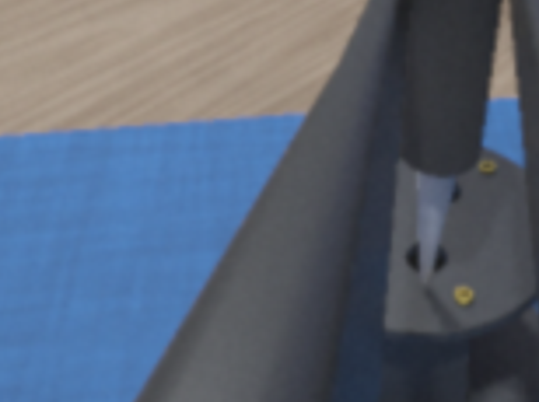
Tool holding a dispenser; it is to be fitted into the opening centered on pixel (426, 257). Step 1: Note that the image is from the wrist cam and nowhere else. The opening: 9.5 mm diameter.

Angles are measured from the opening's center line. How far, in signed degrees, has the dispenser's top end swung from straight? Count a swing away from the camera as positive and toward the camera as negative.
-7°
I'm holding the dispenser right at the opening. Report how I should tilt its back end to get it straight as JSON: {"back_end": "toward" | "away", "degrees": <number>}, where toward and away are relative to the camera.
{"back_end": "away", "degrees": 7}
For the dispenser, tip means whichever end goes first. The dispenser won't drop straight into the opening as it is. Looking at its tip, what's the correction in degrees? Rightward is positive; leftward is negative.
+3°
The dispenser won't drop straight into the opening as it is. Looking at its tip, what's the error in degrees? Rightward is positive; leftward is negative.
-3°
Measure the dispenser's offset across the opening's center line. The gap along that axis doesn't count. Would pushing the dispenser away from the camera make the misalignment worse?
No
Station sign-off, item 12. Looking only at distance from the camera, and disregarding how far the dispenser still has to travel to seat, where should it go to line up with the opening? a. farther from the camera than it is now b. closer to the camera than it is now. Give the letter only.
a
